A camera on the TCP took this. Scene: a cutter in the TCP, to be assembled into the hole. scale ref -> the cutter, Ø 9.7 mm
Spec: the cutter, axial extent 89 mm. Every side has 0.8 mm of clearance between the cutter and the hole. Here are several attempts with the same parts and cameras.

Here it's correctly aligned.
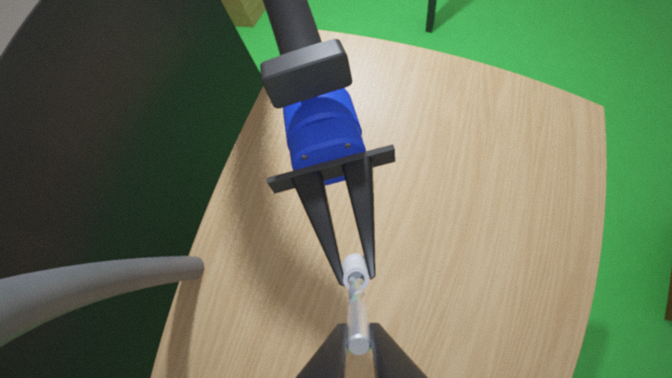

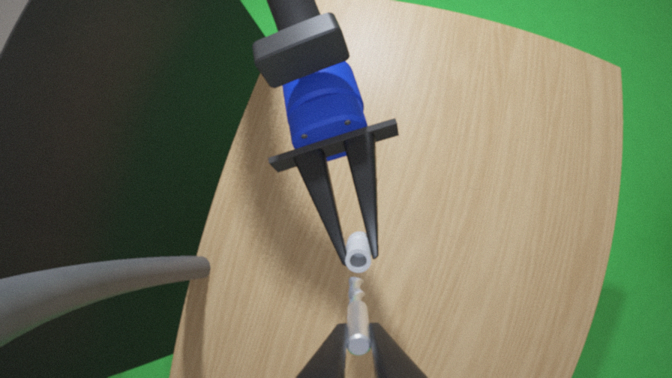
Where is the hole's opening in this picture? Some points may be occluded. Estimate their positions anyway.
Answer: (358,261)
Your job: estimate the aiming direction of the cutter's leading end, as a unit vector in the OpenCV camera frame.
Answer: [0.05, -0.01, 1.00]

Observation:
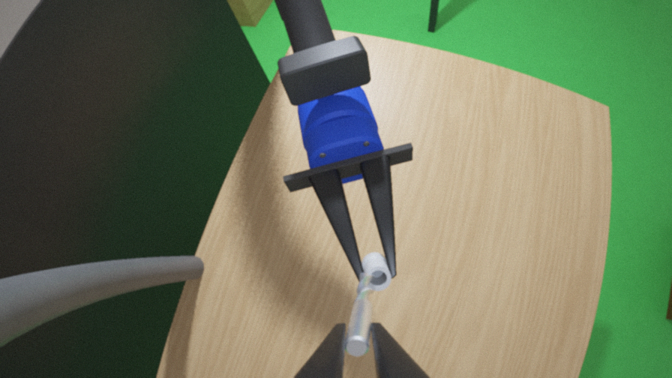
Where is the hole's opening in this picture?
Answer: (378,278)
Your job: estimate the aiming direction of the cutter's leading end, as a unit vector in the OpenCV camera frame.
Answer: [0.14, -0.05, 0.99]

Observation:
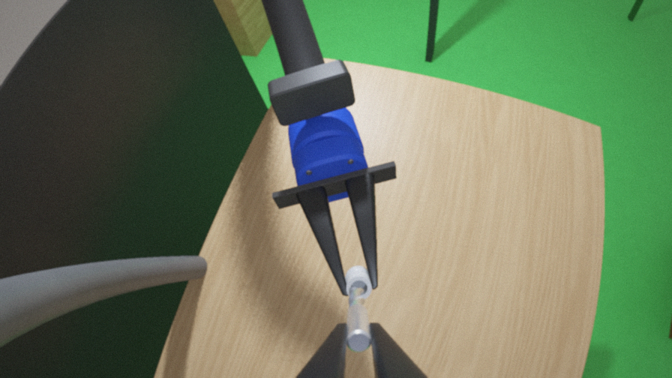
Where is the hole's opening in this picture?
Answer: (359,288)
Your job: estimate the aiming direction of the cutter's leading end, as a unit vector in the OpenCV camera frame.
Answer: [0.05, 0.08, 1.00]

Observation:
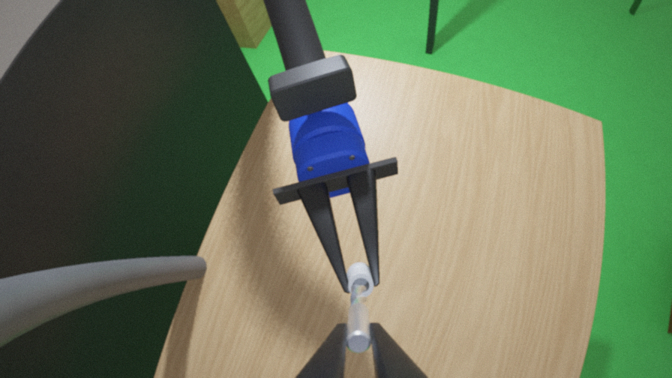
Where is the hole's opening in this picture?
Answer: (360,285)
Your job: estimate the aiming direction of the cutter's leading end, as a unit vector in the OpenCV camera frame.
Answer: [0.07, 0.06, 1.00]
